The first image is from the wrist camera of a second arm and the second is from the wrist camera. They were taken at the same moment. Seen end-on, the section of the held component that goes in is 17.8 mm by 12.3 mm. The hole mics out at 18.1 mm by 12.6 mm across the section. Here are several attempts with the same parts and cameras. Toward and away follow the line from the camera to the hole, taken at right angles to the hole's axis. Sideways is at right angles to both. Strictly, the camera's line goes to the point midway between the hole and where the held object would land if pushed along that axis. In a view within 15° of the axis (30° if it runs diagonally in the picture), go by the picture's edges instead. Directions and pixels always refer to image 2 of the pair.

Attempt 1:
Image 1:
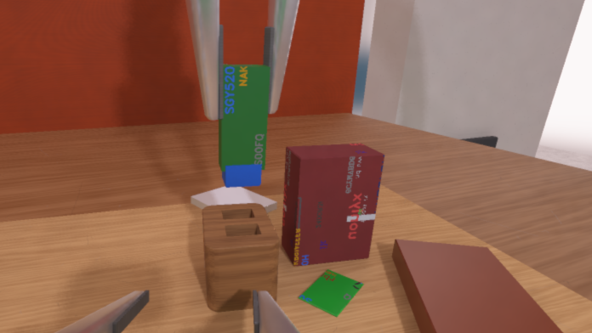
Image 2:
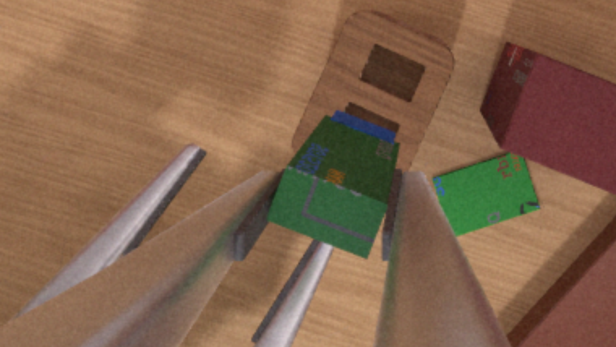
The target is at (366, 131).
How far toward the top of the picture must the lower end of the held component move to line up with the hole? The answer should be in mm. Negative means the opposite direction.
-2
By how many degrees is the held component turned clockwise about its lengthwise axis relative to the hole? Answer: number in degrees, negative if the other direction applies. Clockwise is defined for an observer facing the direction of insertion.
-3
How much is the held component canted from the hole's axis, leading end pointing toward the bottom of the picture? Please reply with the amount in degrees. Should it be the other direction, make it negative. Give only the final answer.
-3
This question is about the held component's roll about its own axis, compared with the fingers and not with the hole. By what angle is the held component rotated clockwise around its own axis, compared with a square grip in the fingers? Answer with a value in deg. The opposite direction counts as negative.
21
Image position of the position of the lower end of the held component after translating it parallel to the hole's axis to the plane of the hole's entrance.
(367, 125)

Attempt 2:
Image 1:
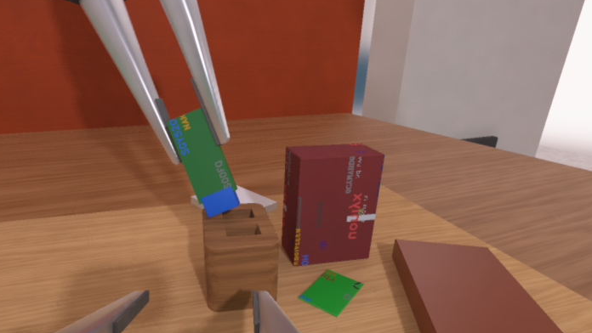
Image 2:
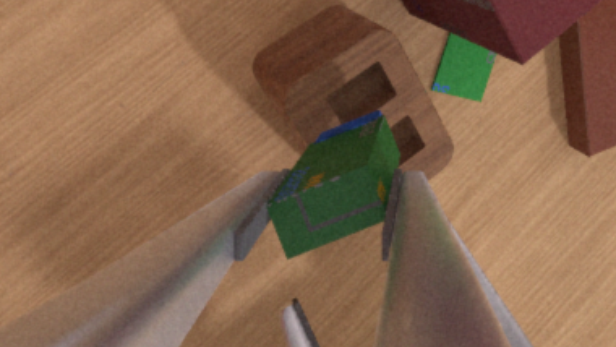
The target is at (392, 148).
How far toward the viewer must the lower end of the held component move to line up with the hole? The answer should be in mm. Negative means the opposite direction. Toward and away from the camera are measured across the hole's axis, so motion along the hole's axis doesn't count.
-14
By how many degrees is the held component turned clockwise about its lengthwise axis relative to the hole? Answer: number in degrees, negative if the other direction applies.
8
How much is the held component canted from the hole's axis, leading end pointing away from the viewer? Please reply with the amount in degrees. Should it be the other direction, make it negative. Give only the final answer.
25
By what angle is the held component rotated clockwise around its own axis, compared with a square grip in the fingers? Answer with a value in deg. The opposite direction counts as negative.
-22
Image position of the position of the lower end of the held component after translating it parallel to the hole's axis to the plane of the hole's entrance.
(350, 133)

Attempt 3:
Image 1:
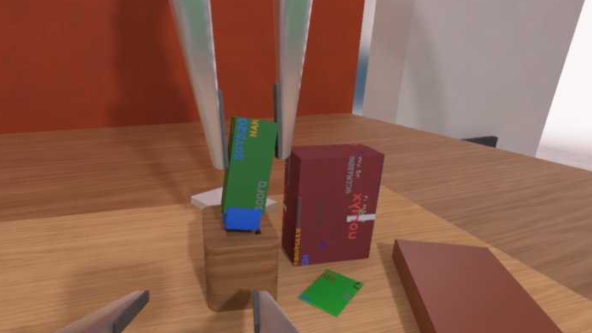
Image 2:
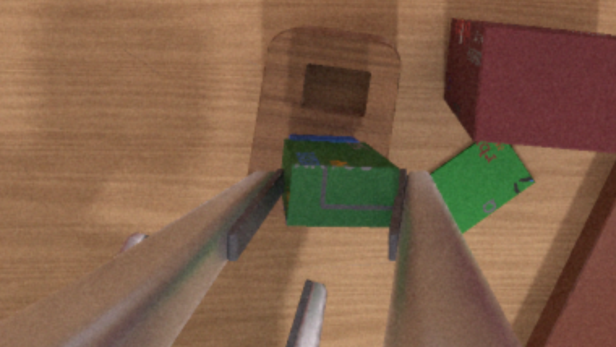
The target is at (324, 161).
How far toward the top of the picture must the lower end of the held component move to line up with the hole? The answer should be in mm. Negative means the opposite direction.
-2
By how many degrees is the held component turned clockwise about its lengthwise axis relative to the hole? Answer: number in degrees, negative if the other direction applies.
-4
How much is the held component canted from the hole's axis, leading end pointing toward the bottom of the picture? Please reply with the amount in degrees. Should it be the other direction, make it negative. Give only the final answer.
5
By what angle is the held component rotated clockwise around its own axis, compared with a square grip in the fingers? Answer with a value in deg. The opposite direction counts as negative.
4
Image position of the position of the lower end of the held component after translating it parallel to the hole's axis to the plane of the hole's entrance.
(320, 156)
